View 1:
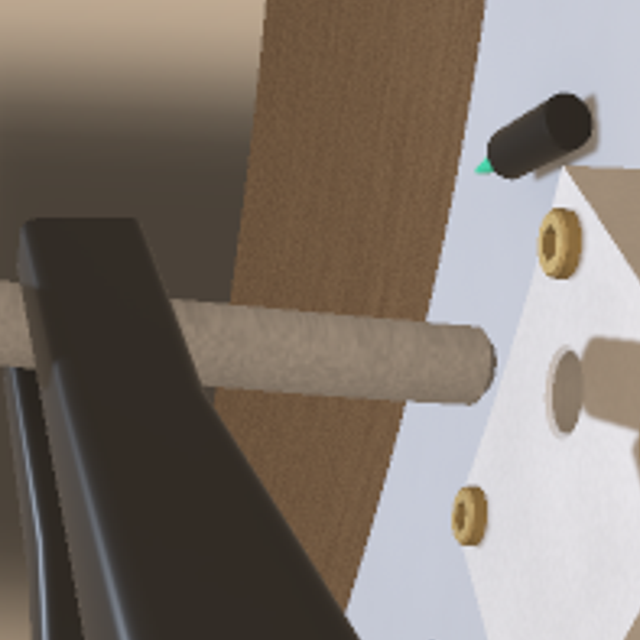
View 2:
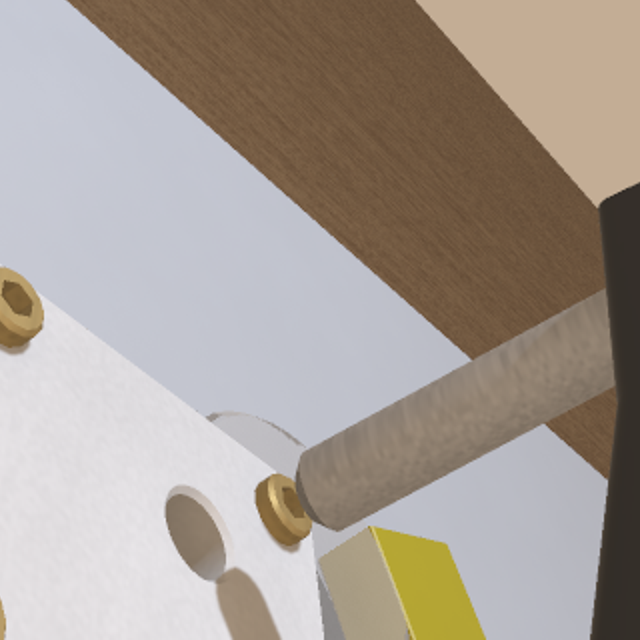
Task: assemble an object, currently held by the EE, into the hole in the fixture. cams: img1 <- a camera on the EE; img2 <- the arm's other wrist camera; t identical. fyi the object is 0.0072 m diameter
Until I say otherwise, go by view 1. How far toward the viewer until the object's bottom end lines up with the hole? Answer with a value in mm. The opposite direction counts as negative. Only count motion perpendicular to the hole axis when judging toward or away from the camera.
-2
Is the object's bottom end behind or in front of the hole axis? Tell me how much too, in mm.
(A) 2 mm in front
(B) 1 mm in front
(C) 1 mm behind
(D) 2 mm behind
A
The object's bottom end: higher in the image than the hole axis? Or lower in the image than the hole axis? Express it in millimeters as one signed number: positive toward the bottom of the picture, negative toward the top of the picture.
-2
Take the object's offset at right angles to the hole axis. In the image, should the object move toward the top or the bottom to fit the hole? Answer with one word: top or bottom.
bottom
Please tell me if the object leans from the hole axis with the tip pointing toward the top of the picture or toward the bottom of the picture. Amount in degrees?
3° down
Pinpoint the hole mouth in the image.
(563, 392)
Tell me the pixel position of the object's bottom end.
(485, 366)
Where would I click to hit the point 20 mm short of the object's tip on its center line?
(283, 350)
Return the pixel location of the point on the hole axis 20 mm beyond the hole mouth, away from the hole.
(368, 390)
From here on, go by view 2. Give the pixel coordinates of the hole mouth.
(200, 533)
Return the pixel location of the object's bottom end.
(309, 497)
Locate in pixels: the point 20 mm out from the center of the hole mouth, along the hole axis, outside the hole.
(388, 409)
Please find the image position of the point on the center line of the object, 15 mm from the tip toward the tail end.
(460, 416)
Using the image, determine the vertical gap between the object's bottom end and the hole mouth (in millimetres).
9
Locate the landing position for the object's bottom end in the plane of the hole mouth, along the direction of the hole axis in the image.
(225, 552)
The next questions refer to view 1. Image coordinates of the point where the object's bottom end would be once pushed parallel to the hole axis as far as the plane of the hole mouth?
(573, 367)
